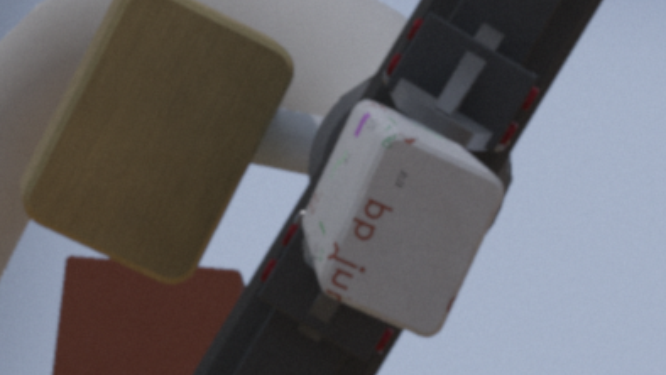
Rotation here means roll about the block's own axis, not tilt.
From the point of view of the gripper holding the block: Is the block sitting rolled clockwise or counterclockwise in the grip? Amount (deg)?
6° clockwise

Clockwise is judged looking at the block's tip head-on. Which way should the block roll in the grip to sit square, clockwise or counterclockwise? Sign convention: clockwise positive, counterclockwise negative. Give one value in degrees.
6

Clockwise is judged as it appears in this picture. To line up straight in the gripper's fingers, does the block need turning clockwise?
yes

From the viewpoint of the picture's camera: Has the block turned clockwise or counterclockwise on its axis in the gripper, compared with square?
counterclockwise
